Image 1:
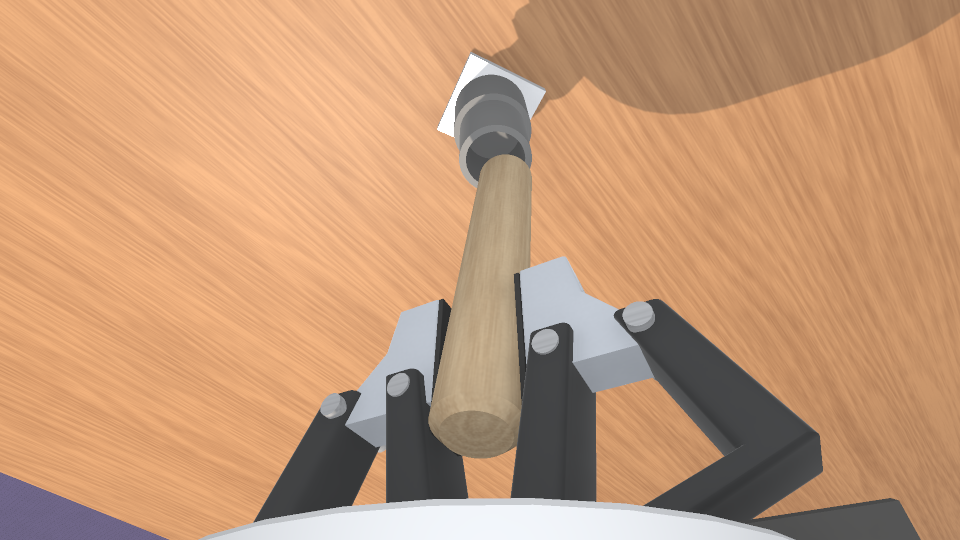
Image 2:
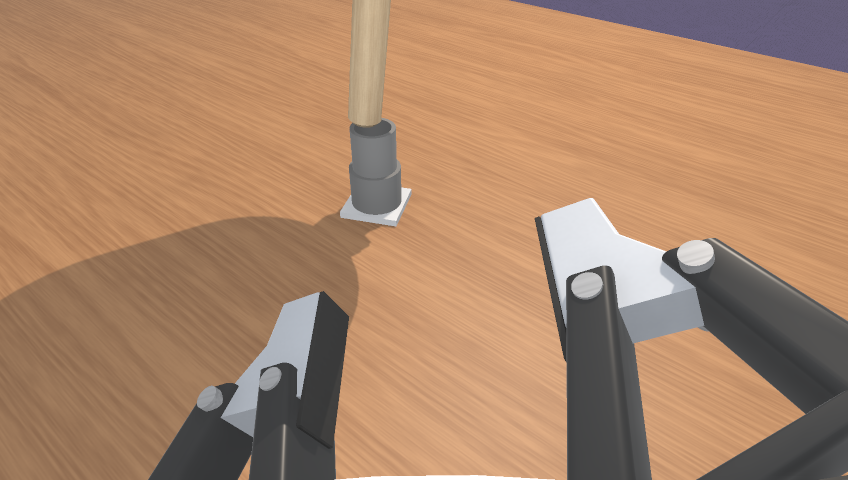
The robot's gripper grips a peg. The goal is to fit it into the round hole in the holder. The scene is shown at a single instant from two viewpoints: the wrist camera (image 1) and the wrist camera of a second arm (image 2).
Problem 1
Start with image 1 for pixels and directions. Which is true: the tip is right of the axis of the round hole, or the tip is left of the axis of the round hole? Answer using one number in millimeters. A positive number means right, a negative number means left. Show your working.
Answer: Tip at [506, 176], round hole at [495, 160]
Gap along the axis ≈ 0.8 mm
Pushed straight in, it lands at [505, 175]
Its miss has a component of 8.4 px right
Scale that way ≈ 3.29 px/mm
Offset = 8.4 / 3.29 = 2.6 mm
Answer: 2.6

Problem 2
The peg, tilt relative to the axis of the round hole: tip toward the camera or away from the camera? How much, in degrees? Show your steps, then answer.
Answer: Tip at [506, 176]
50 mm back along its center line: [495, 270]
If it were straight, that would be at [519, 275]
The difference has a component of 7.1 px toward the camera
At about 3.48 px/mm, that's 7.1 / 3.48 = 2.0 mm
Its tail end leans asin(2.0 / 50) = 2° that way, so its tip points away from the camera
Answer: 2° away

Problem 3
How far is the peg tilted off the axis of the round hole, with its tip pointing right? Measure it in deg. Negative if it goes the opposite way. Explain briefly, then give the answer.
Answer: Tip at [506, 176]
50 mm back along its center line: [495, 270]
If it were straight, that would be at [519, 275]
The difference has a component of 23.3 px left
At about 4.38 px/mm, that's 23.3 / 4.38 = 5.3 mm
Its tail end leans asin(5.3 / 50) = 6° that way, so its tip points right
Answer: 6

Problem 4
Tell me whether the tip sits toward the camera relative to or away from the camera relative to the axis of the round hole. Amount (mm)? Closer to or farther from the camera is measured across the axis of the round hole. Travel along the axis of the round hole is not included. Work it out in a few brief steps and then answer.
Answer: Image 1: tip at [506, 176], round hole at [495, 160]
Image 2: tip at [364, 121], round hole at [372, 127]
Let g be the gap along the axis, d the offset away from image 1's camera, and s the offset to the right in image 1
s ≈ 2.6 mm
In image 1 it looks 5.2 mm out along the axis: 0.42 g + 0.91 d - 0.02 s = 5.2
In image 2 it looks 2.8 mm out along the axis: 0.89 g + 0.44 d - 0.11 s = 2.8
Solving: g = 0.8 mm, d = 5.4 mm
Answer: 5.4 mm away
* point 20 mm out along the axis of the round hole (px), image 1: [498, 191]
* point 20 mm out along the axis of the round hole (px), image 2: [370, 87]
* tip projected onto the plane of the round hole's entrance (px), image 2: [364, 123]

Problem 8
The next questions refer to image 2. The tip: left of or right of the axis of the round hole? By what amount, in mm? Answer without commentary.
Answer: 3.7 mm left
